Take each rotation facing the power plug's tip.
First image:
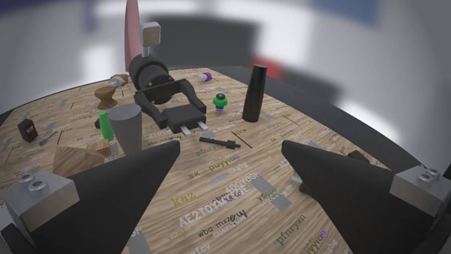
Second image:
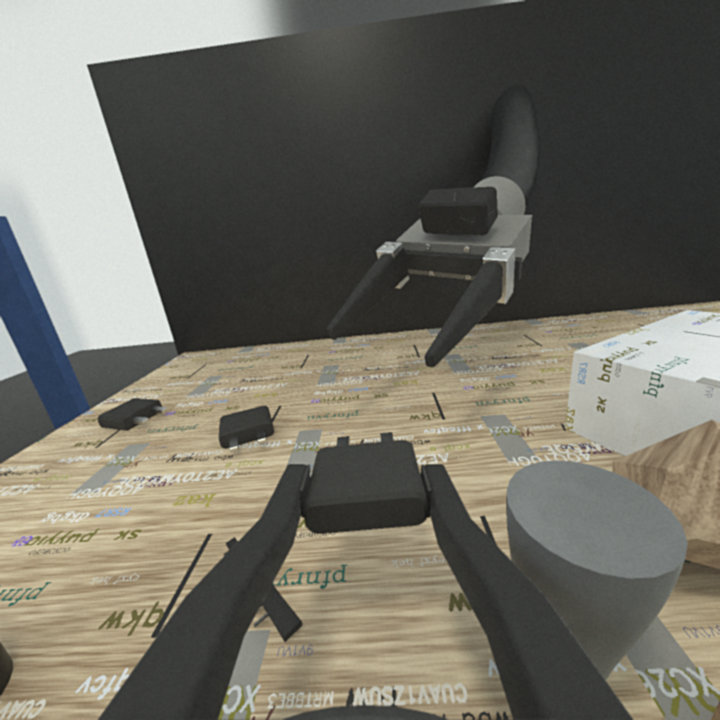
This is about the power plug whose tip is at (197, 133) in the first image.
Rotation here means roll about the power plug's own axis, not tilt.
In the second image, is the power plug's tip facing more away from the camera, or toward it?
Away
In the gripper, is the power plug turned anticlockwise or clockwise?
Clockwise
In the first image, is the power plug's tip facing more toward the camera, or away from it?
Toward
